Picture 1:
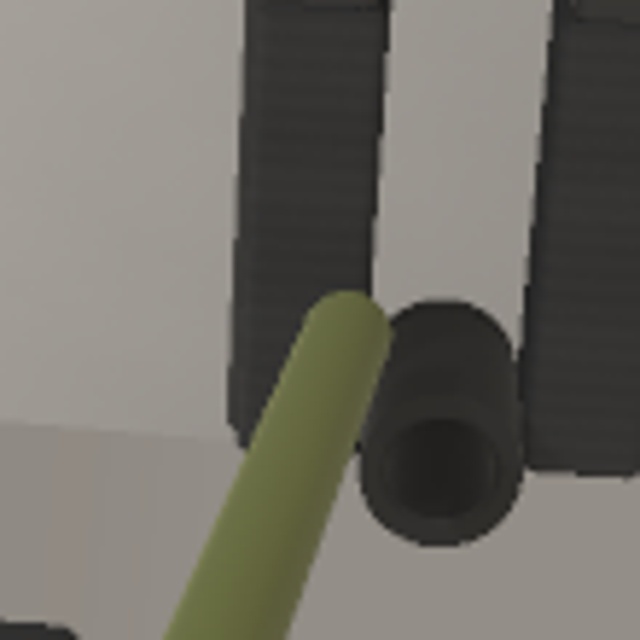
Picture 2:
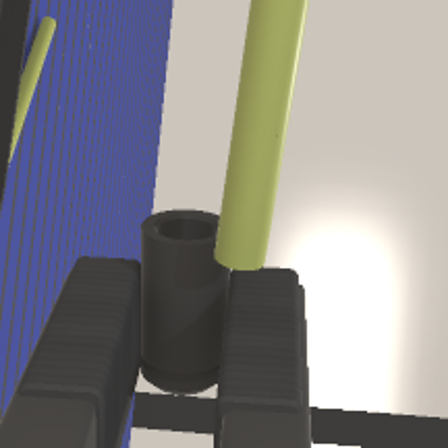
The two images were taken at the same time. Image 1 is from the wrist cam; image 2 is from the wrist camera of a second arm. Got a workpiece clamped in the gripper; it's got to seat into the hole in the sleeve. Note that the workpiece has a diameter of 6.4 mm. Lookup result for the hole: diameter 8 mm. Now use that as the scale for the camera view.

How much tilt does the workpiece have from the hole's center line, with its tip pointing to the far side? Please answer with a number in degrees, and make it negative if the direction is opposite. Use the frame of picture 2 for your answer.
1
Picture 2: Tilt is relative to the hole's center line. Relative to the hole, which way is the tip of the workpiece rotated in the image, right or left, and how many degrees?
Left, 5 degrees
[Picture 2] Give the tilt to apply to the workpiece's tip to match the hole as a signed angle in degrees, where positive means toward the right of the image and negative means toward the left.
+5°
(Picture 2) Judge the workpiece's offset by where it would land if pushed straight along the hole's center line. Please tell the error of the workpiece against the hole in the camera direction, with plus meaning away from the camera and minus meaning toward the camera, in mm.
-10.8 mm
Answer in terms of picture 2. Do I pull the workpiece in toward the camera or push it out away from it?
Push it out away from the camera, 10.8 mm.
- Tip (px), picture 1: (348, 333)
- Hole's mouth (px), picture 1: (440, 472)
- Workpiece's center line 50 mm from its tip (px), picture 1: (238, 607)
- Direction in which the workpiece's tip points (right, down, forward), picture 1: [0.18, -0.43, 0.89]
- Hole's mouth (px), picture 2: (186, 226)
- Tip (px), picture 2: (239, 259)
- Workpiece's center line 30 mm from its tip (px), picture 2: (277, 17)
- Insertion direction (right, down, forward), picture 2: [-0.04, 0.89, 0.45]
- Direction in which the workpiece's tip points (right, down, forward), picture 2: [-0.13, 0.88, 0.46]
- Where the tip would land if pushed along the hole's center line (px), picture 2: (239, 262)
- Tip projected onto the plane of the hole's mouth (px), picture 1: (348, 331)
